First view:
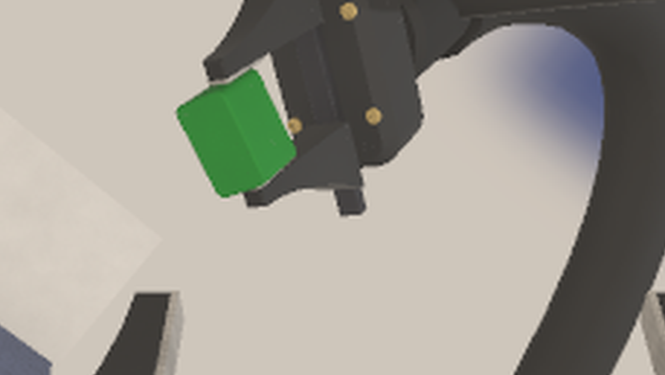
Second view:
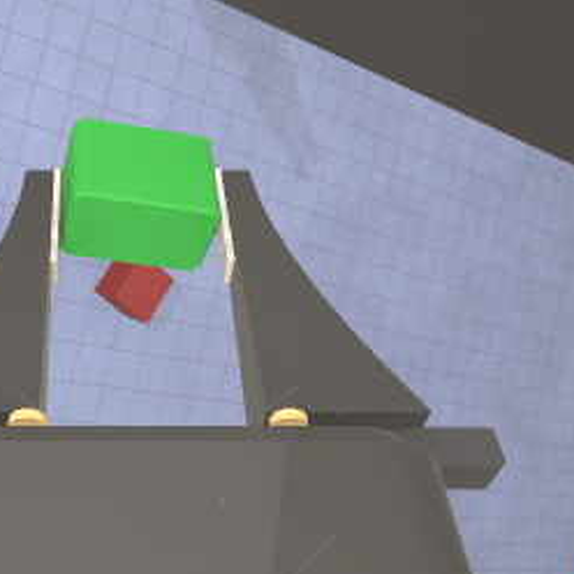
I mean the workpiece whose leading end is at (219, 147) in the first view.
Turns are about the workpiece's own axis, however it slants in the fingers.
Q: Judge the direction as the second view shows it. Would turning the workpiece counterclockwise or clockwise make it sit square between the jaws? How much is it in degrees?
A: Counterclockwise, 12°
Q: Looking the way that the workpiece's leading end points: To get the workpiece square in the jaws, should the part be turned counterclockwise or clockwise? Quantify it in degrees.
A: Counterclockwise, 12°
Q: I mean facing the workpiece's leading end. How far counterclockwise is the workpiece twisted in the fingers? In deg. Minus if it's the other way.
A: 12
